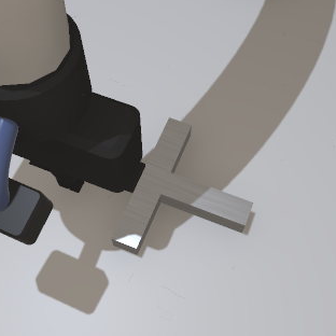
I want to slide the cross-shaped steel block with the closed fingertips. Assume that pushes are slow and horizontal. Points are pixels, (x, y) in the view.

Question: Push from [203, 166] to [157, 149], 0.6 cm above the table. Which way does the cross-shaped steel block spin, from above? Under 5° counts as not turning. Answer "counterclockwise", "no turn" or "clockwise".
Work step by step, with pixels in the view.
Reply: In the view, it goes mostly left.
The center of mass is at [153, 183].
The push's line passes above the center of mass.
Pushing left, above the center of mass, turns it counterclockwise.
Answer: counterclockwise
